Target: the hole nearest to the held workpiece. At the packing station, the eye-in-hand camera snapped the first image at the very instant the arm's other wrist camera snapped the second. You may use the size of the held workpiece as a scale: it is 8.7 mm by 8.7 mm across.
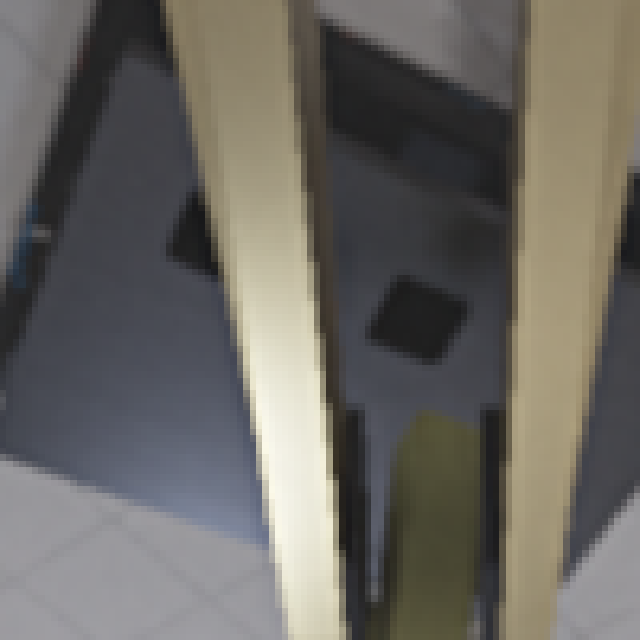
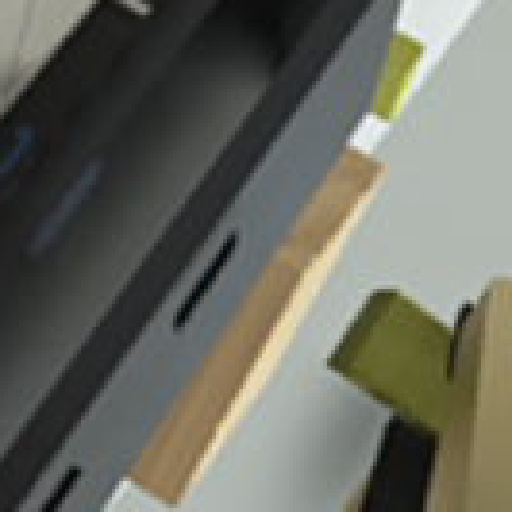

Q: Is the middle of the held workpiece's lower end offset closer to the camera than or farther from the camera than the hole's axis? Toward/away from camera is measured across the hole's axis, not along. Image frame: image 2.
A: farther

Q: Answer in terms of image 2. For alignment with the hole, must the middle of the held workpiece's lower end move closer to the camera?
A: yes

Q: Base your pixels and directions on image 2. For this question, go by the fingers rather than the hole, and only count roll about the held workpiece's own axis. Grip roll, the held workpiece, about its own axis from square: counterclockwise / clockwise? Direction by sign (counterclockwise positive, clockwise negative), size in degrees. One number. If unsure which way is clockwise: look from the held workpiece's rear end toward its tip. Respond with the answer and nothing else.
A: -23

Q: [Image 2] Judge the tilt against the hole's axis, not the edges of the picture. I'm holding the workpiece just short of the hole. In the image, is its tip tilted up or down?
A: Up

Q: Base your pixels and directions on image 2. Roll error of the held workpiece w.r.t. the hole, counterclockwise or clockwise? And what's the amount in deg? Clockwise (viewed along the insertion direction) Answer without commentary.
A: 4 degrees counterclockwise

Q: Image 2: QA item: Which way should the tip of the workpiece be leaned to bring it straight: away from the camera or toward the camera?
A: The tip should be leaned 15° away from the camera.

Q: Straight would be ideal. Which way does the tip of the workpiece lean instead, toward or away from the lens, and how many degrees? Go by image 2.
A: Toward the lens, 15°

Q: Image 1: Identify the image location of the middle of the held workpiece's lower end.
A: (443, 442)

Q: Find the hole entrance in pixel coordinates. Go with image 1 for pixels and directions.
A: (417, 321)

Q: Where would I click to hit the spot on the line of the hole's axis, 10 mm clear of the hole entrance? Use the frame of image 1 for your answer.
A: (419, 378)

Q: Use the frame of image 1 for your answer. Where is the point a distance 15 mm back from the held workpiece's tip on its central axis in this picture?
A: (428, 560)

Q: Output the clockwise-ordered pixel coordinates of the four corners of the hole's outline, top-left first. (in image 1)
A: (397, 271), (476, 304), (436, 369), (360, 338)

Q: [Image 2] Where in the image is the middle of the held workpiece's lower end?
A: (361, 327)

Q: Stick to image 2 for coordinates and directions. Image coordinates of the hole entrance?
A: (205, 281)

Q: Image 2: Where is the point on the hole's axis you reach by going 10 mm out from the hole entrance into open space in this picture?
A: (298, 340)

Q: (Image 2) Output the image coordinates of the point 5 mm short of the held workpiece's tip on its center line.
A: (402, 357)

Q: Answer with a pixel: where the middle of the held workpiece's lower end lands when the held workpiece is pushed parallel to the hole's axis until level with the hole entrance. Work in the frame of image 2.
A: (234, 248)

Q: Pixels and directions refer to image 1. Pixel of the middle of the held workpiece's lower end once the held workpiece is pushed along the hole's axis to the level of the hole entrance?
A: (439, 361)

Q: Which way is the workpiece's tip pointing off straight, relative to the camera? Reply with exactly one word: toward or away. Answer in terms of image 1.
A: toward

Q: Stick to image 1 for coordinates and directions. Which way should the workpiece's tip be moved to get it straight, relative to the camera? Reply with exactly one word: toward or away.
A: away
